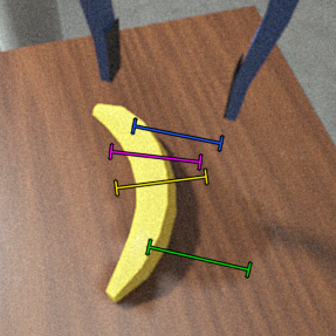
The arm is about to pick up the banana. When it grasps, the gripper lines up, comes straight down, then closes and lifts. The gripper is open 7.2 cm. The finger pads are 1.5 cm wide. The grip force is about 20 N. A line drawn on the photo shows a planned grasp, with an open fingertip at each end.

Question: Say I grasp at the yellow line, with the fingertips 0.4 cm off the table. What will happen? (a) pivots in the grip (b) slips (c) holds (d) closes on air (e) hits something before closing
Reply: c
